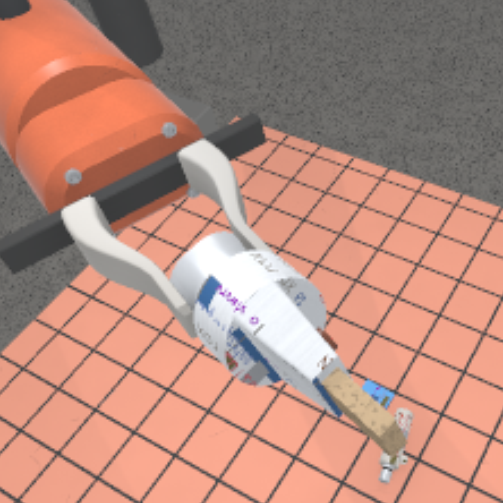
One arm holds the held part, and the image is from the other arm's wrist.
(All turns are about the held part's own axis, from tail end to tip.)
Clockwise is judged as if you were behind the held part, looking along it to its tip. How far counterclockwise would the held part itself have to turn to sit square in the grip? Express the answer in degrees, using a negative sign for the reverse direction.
11
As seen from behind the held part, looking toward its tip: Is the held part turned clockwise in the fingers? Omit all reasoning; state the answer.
yes
